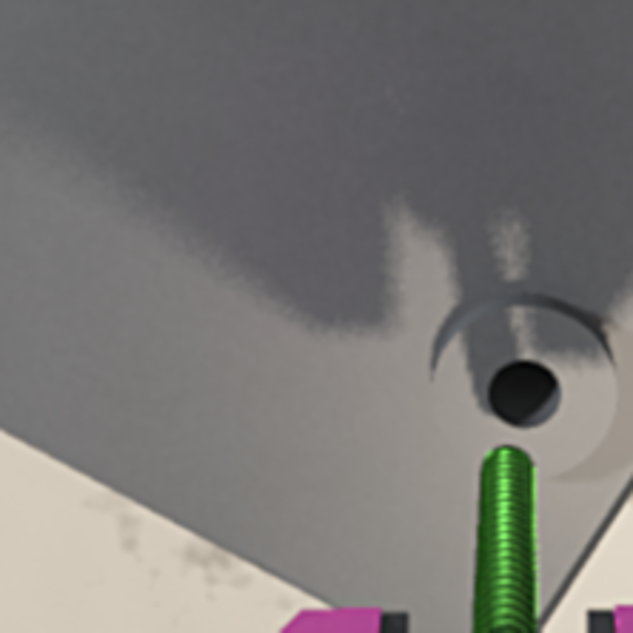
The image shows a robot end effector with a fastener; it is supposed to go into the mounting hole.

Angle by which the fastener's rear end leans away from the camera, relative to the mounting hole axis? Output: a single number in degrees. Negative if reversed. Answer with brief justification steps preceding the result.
If it were straight, the fastener would be seen about 29° from end-on
It's seen about 29° from end-on
Its rear end leans 29 - 29 = 0°
Final answer: 0
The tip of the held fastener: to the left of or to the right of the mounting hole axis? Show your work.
Tip at (507, 468), mounting hole at (524, 394)
Gap along the axis ≈ 5.7 mm
Pushed straight in, it lands at (507, 429)
Its miss has a component of 17.2 px to the left
Scale that way ≈ 13.34 px/mm
Offset = 17.2 / 13.34 = 1.3 mm
Final answer: left
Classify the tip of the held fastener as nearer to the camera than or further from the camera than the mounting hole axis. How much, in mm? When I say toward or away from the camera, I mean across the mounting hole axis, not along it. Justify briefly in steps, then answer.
Tip at (507, 468), mounting hole at (524, 394)
Gap along the axis ≈ 5.7 mm
Pushed straight in, it lands at (507, 429)
Its miss has a component of 34.6 px further from the camera
Scale that way ≈ 12.49 px/mm
Offset = 34.6 / 12.49 = 2.8 mm
Final answer: further, 2.8 mm
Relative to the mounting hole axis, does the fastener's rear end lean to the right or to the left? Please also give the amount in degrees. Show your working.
Tip at (507, 468)
10 mm back along its center line: (506, 550)
If it were straight, that would be at (507, 550)
The difference has a component of 1.7 px to the left
At about 15.63 px/mm, that's 1.7 / 15.63 = 0.1 mm
Its rear end leans asin(0.1 / 10) = 1° that way, so its tip points to the right
Final answer: left, 1°
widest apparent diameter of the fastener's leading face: 54 px
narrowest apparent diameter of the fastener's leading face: 50 px
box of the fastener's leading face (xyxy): [480, 443, 534, 493]
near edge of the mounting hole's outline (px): (524, 359)
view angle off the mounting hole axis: 27°
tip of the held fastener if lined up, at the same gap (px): (525, 432)
